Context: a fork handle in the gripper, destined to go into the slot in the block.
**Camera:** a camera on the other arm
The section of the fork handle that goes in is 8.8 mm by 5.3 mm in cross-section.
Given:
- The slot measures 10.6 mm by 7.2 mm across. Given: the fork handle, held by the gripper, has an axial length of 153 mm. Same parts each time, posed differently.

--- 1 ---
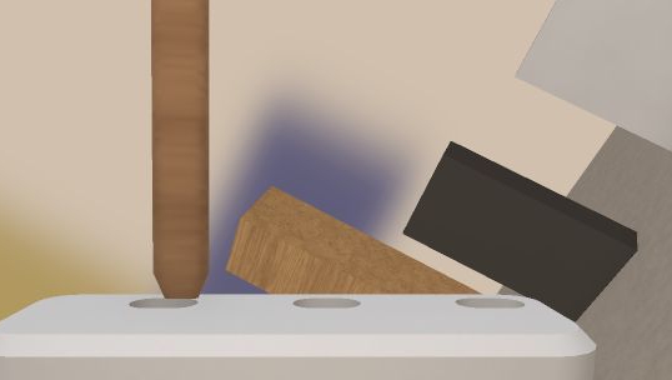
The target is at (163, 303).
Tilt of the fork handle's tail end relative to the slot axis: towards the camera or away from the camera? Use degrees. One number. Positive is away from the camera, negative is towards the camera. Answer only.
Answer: 8
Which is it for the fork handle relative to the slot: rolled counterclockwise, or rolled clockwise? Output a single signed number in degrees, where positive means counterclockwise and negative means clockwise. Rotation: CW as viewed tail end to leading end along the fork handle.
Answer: 8
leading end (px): (181, 298)
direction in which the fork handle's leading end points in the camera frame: [-0.01, 1.00, 0.07]
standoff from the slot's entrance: 0.4 mm

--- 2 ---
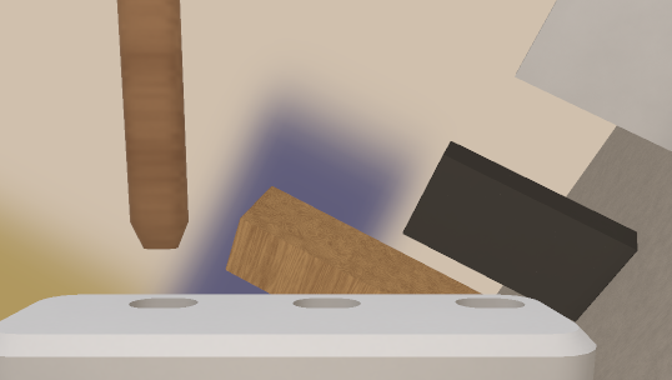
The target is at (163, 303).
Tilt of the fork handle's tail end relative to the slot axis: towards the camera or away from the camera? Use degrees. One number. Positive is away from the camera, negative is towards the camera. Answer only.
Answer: 0
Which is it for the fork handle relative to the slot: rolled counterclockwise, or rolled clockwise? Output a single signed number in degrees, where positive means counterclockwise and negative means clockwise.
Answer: 0
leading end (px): (160, 247)
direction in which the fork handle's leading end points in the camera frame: [0.00, 0.98, 0.22]
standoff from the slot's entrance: 8.7 mm

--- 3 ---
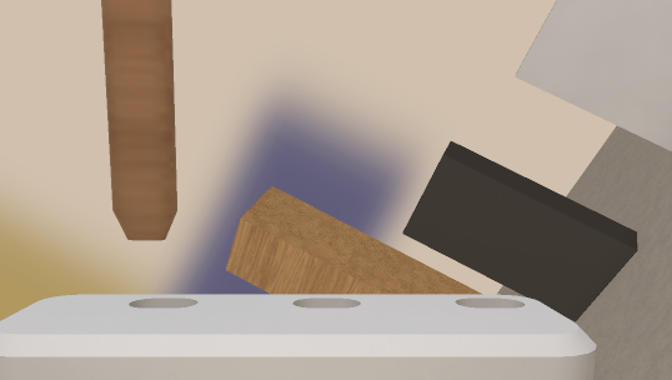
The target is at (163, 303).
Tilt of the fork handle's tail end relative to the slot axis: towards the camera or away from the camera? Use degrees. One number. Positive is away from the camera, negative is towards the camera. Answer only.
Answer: -3
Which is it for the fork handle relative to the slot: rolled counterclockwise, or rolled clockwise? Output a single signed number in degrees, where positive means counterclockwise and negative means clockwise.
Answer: 1
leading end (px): (146, 238)
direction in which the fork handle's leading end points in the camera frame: [-0.02, 0.97, 0.26]
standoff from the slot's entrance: 11.1 mm

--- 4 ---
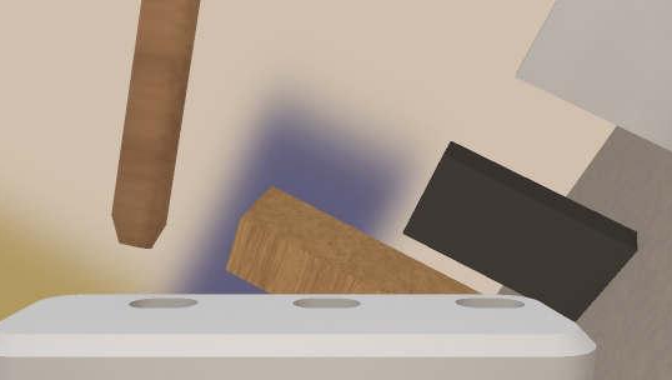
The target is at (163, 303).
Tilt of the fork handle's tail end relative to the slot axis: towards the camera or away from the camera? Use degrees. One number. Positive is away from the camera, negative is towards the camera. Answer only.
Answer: 2
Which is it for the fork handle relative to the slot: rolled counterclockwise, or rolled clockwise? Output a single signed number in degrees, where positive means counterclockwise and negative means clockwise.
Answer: -21
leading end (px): (135, 245)
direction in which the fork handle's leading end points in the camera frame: [-0.18, 0.97, 0.14]
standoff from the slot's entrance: 9.1 mm

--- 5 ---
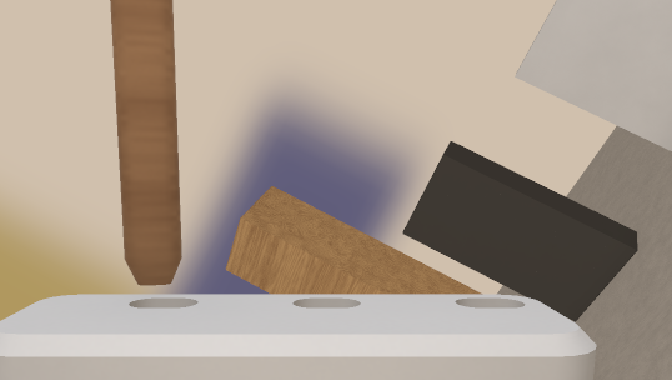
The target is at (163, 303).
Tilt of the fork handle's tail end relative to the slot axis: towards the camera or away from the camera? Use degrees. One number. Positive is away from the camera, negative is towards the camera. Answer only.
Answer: 0
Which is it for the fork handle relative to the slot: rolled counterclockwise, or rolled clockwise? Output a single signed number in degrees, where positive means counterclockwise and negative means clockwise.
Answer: 16
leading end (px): (154, 283)
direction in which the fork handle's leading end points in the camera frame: [-0.01, 0.98, 0.22]
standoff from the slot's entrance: 2.8 mm

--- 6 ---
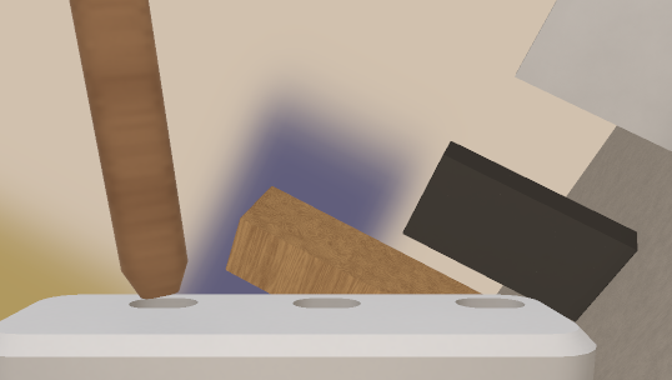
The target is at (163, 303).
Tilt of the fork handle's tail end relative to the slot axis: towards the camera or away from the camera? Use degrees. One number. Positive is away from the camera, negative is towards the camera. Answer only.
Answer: -7
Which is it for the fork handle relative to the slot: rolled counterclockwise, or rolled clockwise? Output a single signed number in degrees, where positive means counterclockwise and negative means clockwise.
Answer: 21
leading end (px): (159, 293)
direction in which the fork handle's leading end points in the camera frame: [0.08, 0.93, 0.36]
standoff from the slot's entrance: 4.3 mm

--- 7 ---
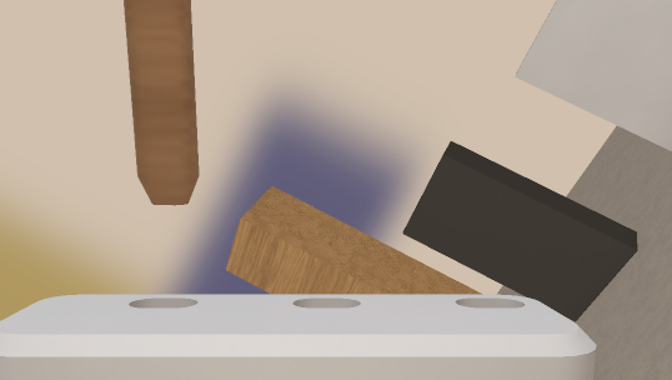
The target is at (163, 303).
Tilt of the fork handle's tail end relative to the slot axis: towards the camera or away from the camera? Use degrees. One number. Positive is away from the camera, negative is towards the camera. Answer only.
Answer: -6
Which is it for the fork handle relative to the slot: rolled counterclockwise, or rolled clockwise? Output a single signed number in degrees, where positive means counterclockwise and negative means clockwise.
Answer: 0
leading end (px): (170, 203)
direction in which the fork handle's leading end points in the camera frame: [0.00, 0.95, 0.32]
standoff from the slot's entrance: 15.7 mm

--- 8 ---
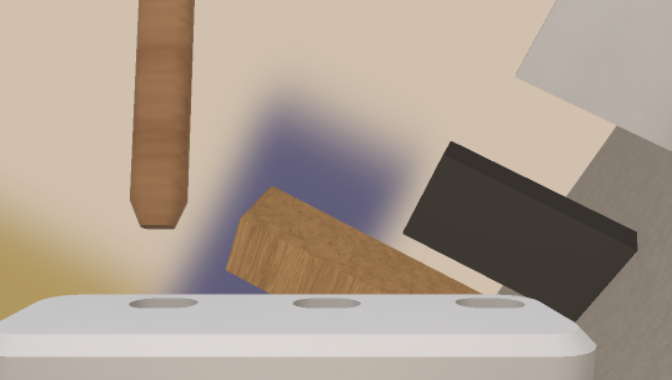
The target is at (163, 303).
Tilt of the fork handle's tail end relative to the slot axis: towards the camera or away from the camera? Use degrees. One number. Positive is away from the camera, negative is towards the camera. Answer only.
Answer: 18
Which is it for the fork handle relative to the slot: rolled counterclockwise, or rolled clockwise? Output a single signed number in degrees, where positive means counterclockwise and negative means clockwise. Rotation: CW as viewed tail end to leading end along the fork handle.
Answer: -4
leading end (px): (157, 227)
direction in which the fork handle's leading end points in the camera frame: [-0.01, 0.99, -0.11]
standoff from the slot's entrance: 11.8 mm
